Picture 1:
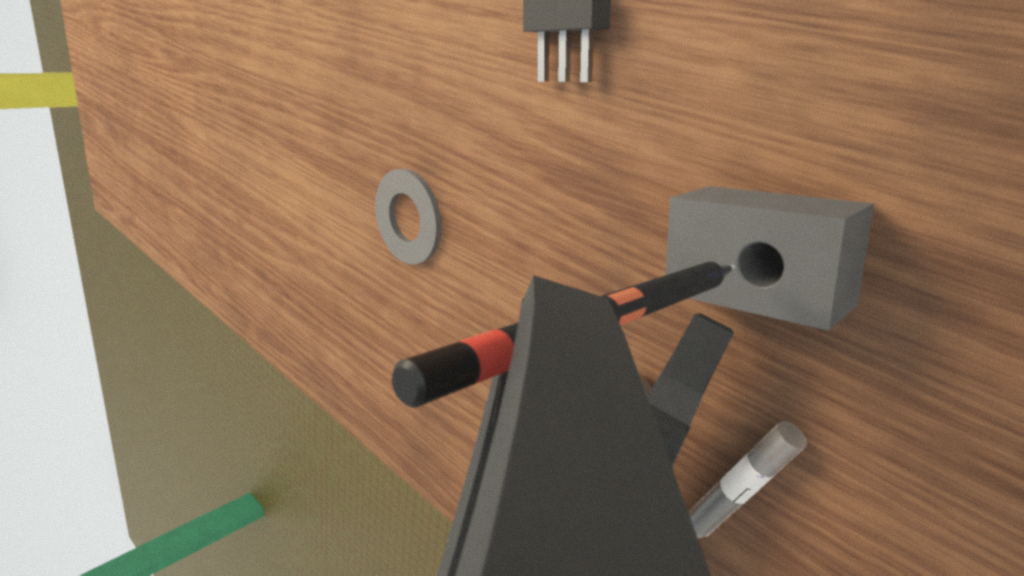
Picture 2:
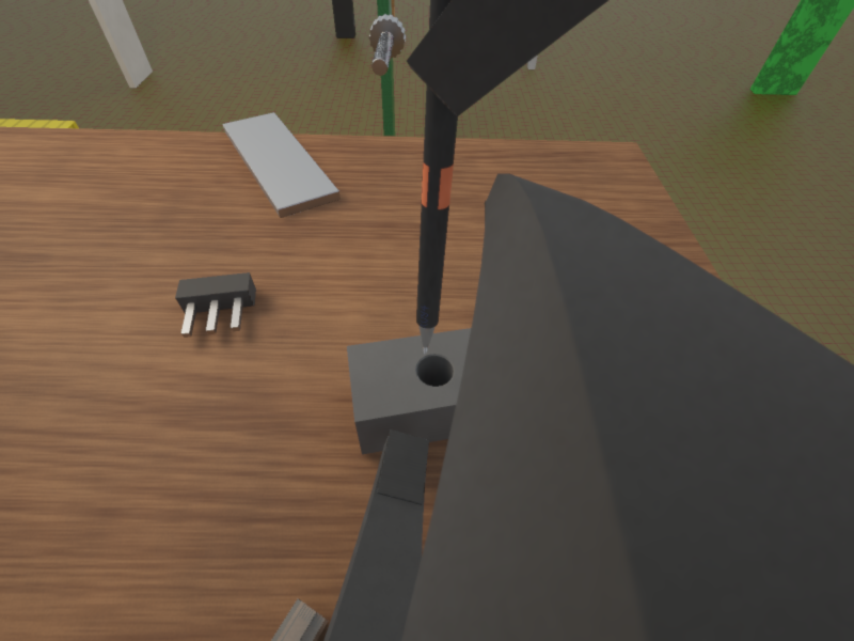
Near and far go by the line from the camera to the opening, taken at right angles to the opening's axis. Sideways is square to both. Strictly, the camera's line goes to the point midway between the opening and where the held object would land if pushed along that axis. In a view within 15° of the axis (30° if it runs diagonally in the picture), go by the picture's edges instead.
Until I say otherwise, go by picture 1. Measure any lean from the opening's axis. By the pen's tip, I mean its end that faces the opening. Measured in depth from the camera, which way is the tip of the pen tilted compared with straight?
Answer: Away from the camera
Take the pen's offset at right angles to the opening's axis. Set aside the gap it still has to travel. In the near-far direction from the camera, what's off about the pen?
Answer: It's too far from the camera.
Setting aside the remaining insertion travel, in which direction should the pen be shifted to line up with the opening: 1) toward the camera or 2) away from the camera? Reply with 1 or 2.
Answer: 1
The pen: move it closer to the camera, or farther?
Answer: Closer
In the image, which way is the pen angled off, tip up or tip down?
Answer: Tip down
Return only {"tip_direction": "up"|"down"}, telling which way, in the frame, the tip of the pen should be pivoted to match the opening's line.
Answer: {"tip_direction": "up"}
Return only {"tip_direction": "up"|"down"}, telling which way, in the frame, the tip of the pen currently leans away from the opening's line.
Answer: {"tip_direction": "down"}
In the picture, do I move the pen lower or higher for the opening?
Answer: Move it lower in the picture.
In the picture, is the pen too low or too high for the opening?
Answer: It's too high in the picture.
